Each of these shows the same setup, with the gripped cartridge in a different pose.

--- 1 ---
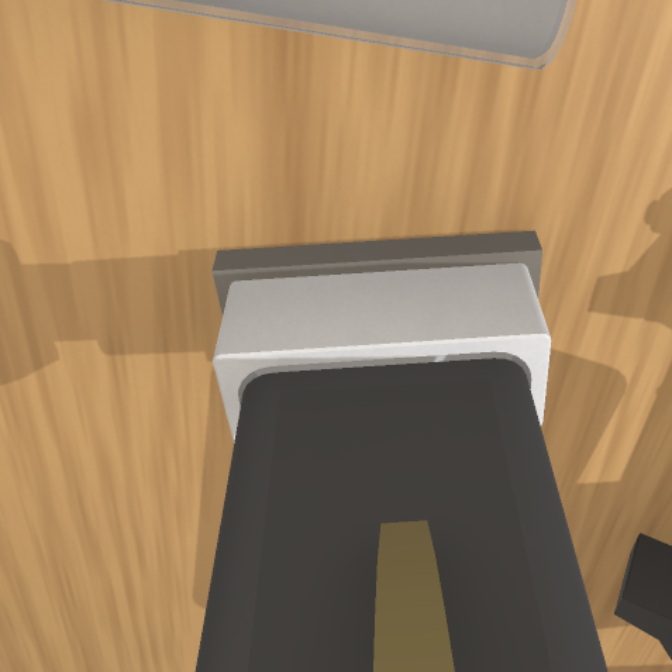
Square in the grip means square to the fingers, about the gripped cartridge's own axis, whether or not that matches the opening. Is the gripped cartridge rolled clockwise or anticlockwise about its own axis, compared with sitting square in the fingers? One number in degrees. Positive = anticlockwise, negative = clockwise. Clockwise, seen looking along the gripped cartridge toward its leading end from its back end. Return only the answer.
0
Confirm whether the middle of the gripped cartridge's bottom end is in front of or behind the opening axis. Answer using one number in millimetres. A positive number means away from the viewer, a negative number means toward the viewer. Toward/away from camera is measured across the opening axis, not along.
0.0
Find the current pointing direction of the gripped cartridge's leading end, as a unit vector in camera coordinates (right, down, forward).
[-0.05, -0.62, 0.78]

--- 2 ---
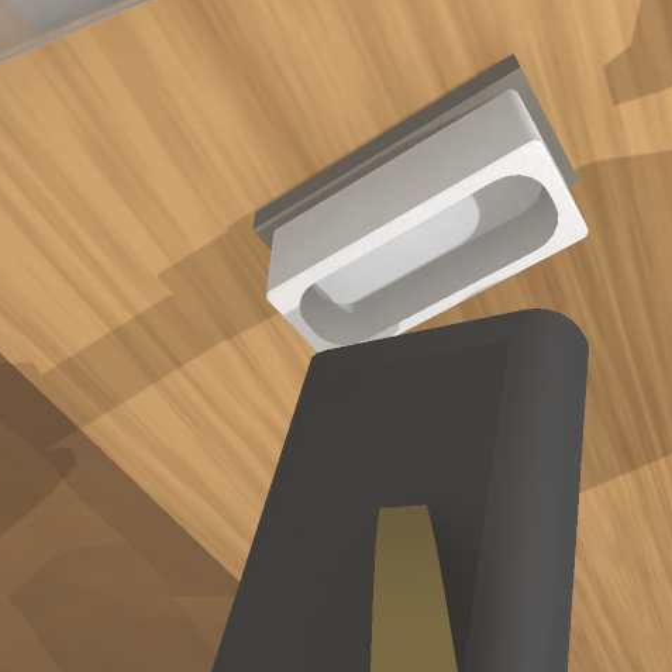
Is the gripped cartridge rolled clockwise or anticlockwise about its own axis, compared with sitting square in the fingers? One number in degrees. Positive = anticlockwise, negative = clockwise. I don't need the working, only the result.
26
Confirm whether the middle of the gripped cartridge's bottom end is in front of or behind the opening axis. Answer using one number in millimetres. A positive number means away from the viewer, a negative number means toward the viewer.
3.2
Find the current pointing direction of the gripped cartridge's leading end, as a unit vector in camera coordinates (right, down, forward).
[0.19, -0.80, 0.56]

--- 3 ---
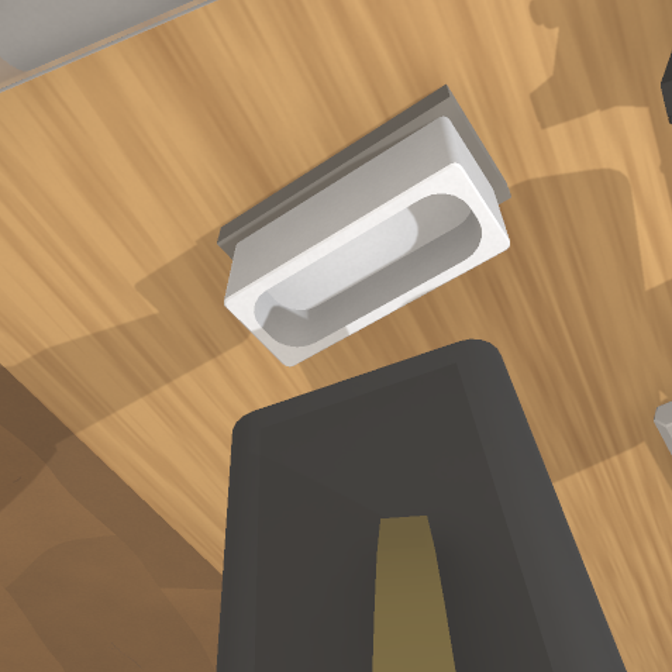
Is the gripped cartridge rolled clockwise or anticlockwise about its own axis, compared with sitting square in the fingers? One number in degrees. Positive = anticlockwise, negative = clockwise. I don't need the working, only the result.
15
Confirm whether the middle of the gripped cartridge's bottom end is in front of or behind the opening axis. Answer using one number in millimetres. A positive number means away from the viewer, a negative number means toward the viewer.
5.5
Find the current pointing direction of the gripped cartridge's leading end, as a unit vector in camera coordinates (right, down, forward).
[-0.14, -0.59, 0.80]

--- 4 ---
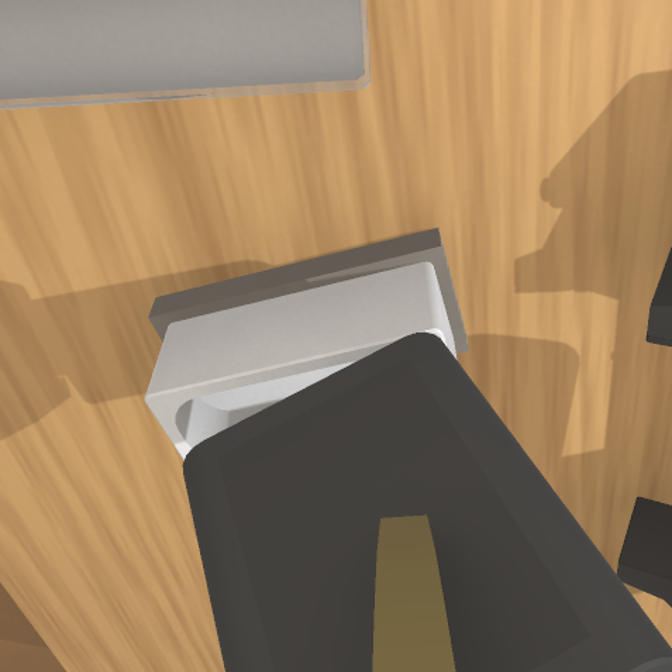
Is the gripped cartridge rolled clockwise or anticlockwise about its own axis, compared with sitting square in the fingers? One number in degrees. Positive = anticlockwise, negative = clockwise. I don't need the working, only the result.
15
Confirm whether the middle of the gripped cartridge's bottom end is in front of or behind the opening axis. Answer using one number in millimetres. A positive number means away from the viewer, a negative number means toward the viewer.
-6.7
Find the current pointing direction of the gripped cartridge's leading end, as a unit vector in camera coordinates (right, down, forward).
[-0.37, -0.54, 0.76]

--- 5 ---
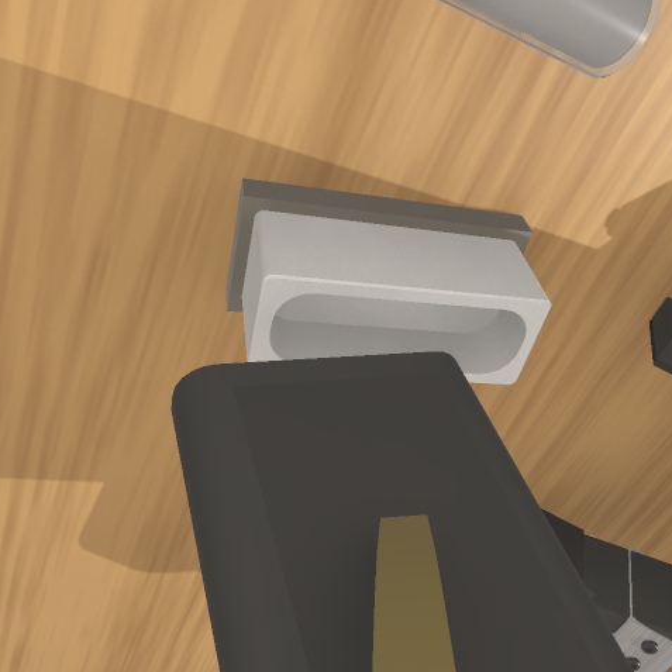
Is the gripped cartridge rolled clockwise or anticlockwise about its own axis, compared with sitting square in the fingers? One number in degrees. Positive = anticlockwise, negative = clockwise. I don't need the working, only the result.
-15
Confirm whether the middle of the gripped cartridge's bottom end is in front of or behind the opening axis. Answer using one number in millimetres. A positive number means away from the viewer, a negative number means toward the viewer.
-7.0
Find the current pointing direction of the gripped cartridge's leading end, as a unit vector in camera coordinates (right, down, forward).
[-0.34, -0.66, 0.67]
